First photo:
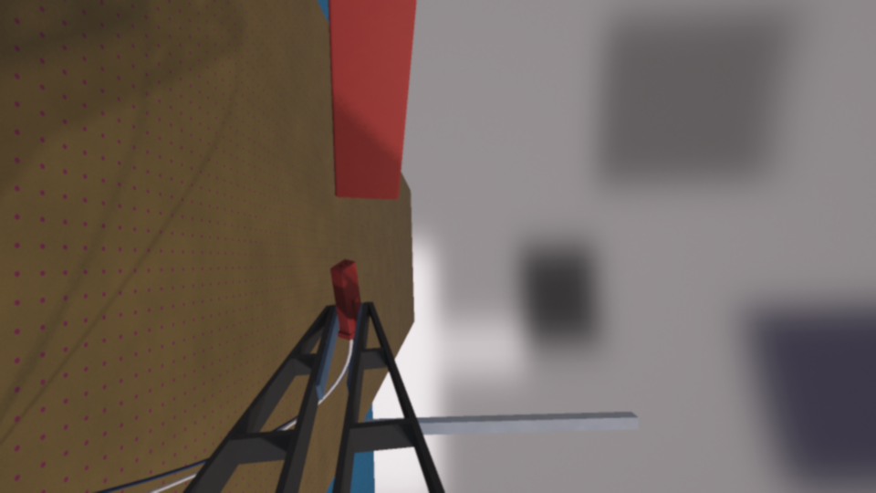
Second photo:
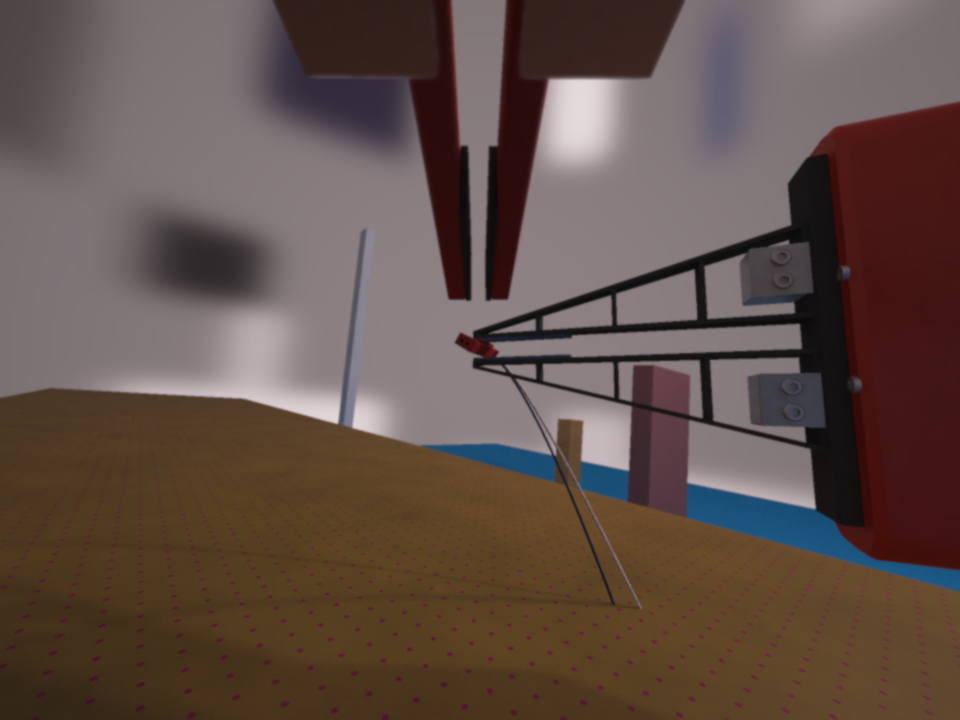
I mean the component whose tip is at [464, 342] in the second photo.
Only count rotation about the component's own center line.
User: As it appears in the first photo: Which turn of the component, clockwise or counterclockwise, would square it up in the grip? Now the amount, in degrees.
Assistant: Counterclockwise, 31.8 deg
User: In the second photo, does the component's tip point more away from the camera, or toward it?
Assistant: Toward
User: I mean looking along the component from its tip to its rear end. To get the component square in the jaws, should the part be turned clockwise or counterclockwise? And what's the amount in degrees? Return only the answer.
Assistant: Counterclockwise, 31.8 deg
